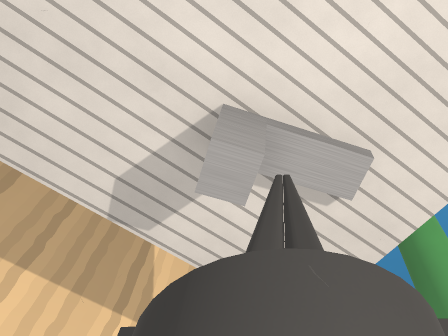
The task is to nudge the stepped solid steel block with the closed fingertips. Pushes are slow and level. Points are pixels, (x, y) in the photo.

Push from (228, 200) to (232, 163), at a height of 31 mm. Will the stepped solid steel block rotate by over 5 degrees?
Yes.
